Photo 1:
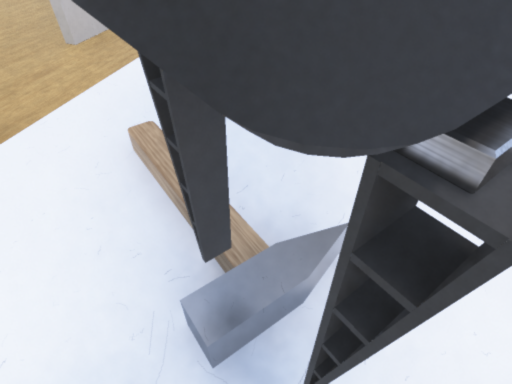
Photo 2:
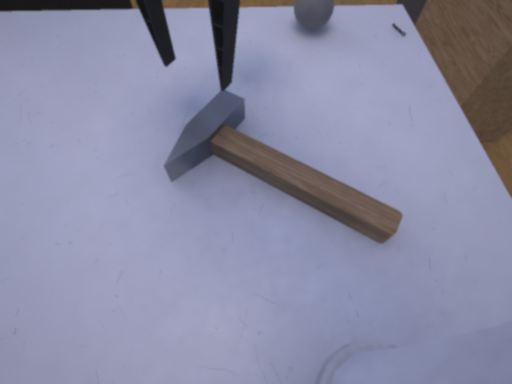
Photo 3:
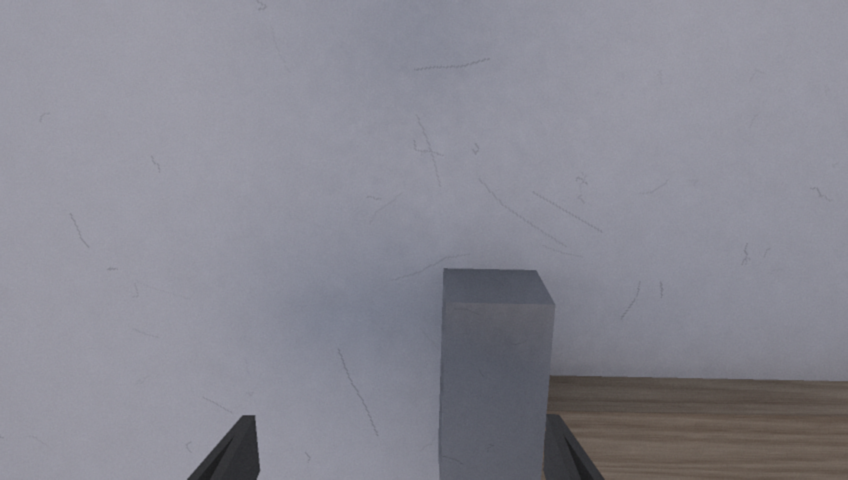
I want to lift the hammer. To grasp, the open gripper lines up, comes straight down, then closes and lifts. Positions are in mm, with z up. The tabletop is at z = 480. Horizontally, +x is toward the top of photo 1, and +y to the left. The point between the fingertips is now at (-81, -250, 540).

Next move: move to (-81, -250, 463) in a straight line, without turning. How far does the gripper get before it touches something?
About 31 mm
